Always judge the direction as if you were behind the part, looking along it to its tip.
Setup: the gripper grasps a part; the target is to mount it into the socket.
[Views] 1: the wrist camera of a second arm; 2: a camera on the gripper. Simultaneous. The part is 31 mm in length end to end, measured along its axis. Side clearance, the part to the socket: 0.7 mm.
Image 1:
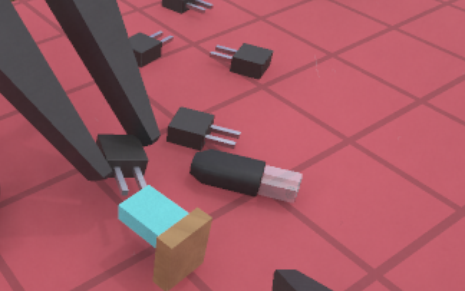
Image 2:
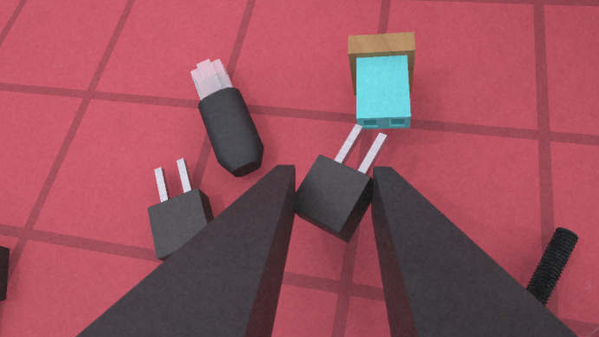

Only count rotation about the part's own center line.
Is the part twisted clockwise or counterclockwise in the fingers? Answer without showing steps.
Counterclockwise
